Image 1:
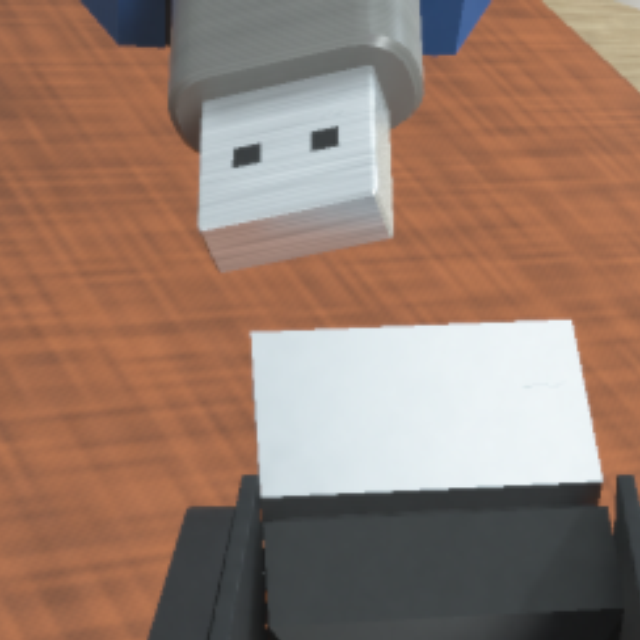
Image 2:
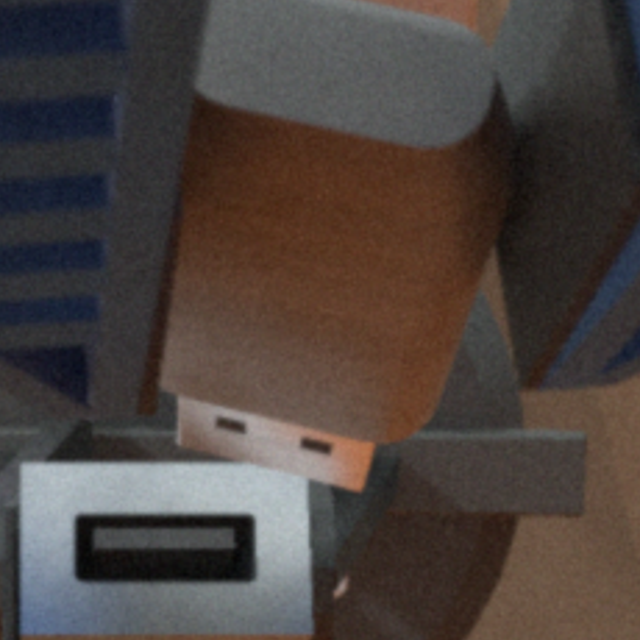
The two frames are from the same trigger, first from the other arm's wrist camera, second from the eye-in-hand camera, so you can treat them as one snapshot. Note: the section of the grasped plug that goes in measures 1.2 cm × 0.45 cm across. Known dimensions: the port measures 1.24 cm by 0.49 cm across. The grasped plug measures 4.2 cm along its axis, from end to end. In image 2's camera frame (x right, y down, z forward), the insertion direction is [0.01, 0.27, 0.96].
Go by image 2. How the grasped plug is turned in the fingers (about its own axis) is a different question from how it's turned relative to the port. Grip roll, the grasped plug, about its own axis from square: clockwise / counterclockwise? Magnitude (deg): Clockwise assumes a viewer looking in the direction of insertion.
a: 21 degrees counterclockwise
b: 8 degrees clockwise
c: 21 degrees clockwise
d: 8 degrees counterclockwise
c

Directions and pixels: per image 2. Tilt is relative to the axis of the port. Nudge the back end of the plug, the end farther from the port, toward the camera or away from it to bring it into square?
Toward the camera

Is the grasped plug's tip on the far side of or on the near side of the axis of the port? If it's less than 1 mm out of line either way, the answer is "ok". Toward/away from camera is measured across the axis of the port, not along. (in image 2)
Far side

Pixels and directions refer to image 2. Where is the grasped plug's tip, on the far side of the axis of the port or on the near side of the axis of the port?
Far side

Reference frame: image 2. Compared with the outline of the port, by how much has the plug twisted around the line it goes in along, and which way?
Clockwise, 17°.

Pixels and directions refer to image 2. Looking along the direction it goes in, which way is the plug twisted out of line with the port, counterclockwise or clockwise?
It's twisted 17° clockwise out of line.

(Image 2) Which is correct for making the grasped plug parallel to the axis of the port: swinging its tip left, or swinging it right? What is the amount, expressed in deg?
Left, 4 degrees

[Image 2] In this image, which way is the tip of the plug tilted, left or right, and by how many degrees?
Right, 4 degrees
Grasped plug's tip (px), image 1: [295, 235]
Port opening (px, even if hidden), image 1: [409, 394]
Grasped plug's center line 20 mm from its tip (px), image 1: [295, 26]
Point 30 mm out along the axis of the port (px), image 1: [371, 88]
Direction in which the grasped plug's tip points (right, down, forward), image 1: [0.04, 0.84, -0.54]
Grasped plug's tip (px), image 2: [277, 437]
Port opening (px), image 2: [165, 547]
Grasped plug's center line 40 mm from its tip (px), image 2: [332, 84]
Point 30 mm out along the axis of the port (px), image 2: [200, 390]
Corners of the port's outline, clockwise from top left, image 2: [74, 513], [255, 513], [257, 582], [74, 582]
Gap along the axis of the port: 10.3 mm
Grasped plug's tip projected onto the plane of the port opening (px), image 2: [259, 487]
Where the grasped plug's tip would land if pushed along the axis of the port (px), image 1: [305, 351]

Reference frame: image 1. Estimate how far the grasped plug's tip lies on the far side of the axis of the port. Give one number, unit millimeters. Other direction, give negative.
-4.8

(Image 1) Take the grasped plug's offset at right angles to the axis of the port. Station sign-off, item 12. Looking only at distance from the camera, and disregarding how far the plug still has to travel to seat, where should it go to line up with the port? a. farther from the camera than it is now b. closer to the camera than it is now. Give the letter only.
a
